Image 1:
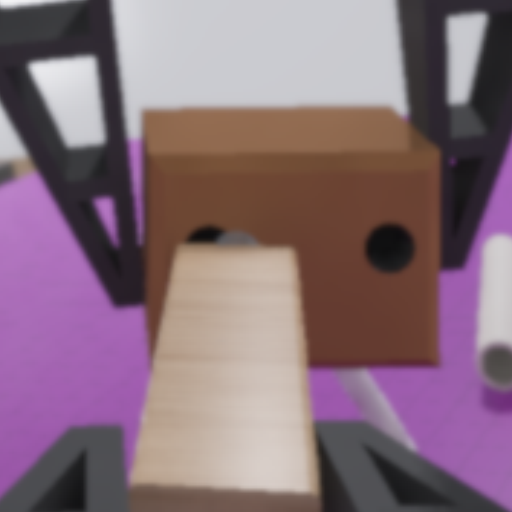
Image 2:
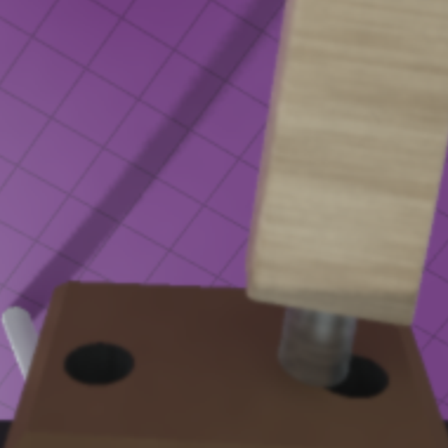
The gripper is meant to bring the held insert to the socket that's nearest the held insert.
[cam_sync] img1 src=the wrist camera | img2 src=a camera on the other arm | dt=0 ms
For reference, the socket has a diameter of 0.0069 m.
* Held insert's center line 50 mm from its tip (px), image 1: (228, 433)

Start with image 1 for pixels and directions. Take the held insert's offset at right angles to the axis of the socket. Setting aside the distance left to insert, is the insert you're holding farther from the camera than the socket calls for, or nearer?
Farther
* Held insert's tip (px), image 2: (312, 365)

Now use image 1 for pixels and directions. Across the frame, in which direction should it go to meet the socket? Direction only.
left

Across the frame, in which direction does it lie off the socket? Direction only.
right
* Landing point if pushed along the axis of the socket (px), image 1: (236, 253)
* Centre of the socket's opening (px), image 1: (209, 250)
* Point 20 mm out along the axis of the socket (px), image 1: (226, 310)
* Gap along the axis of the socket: 0.6 mm
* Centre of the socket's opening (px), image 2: (351, 375)
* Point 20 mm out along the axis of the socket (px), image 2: (355, 178)

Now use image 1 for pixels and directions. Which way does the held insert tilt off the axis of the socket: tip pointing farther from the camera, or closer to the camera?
Farther

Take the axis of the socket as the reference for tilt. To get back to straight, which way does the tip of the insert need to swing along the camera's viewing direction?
Toward the camera

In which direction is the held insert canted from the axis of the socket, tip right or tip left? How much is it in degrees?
Right, 7°

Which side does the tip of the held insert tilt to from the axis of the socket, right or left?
Right
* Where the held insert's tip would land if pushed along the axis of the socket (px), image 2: (312, 370)
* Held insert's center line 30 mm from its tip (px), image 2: (363, 73)
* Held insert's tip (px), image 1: (236, 255)
